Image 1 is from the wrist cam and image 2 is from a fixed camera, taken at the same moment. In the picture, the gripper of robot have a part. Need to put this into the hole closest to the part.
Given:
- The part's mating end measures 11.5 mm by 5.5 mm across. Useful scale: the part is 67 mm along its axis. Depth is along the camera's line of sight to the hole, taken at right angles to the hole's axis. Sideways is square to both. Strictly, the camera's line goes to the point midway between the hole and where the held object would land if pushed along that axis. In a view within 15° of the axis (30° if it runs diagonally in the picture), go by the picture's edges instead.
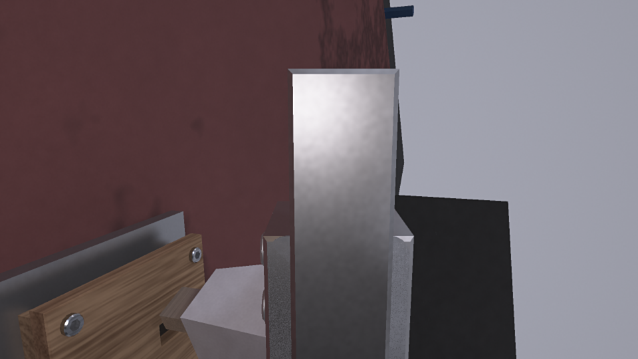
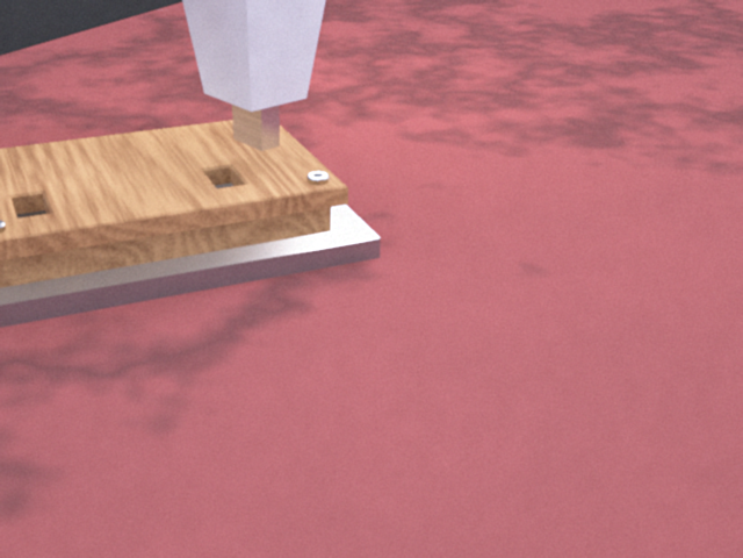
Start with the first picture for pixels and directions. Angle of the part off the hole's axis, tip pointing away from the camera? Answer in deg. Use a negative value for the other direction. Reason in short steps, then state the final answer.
If it were straight, the part would be seen about 54° from end-on
It's seen about 53° from end-on
Its rear end leans 54 - 53 = 1° towards the camera, so its tip points away from the camera
So: 1
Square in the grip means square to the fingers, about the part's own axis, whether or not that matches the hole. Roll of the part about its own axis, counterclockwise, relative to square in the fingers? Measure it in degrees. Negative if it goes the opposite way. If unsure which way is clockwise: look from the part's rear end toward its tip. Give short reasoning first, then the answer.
Across its tip, its midline runs from (162, 321) to (183, 293)
Square in the fingers, that would run from (160, 316) to (185, 298)
So it's rolled about 20° counterclockwise
So: 20
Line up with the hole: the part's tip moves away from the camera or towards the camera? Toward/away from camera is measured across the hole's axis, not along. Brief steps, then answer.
The first picture: tip at (173, 307), hole at (175, 325)
The second picture: tip at (256, 143), hole at (224, 176)
Let g be the gap along the axis, d the offset away from the first picture's camera, and s the offset downward in the first picture
s ≈ -5.1 mm
In the first picture it looks -2.2 mm out along the axis: 0.82 g + 0.58 d + 0.01 s = -2.2
In the second picture it looks 7.8 mm out along the axis: 0.93 g - 0.34 d + 0.12 s = 7.8
Solving: g = 5.1 mm, d = -10.9 mm
So: away
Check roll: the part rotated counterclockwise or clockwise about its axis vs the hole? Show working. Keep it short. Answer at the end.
Across its tip, its midline runs from (162, 321) to (183, 293)
Matched to the hole, that would run from (160, 316) to (185, 298)
So it's rolled about 20° counterclockwise
So: counterclockwise
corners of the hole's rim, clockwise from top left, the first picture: (160, 325), (187, 305), (189, 325), (162, 346)
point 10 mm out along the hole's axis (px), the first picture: (201, 330)
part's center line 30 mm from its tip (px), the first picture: (262, 321)
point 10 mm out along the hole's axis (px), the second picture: (221, 136)
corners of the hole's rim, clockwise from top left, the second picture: (202, 169), (230, 165), (246, 183), (217, 187)
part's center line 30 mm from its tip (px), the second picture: (253, 21)
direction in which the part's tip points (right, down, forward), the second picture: [-0.03, 0.89, 0.45]
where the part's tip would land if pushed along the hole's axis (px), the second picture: (257, 162)
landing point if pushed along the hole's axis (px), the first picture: (159, 304)
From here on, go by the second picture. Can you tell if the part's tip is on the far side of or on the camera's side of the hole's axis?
far side
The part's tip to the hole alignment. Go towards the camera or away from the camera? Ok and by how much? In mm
towards, 8.7 mm
